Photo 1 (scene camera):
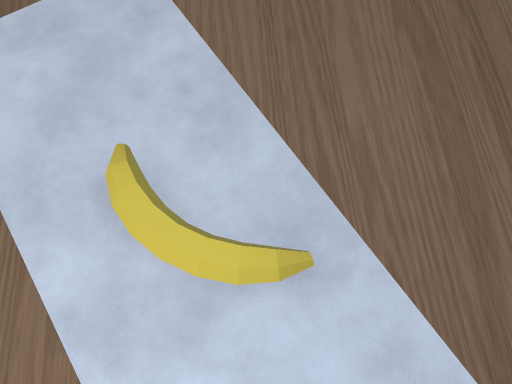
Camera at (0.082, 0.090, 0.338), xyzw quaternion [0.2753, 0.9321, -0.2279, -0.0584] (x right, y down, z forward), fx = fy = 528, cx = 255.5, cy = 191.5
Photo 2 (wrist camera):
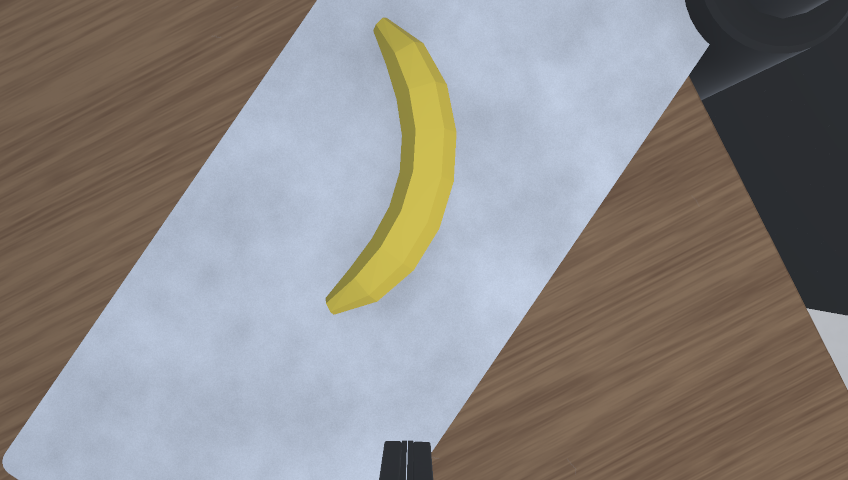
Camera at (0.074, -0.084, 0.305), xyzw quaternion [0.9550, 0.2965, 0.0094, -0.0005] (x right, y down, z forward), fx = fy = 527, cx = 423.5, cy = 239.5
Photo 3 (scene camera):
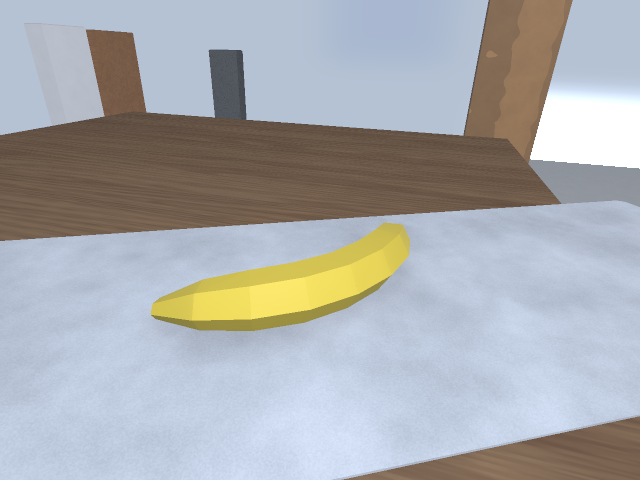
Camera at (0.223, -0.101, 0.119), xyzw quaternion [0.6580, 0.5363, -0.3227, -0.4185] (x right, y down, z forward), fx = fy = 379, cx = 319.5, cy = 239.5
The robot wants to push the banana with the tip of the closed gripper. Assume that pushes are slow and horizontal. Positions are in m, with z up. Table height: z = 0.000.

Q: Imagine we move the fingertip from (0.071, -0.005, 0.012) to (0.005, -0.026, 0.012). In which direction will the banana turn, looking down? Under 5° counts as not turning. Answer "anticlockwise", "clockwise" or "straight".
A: anticlockwise
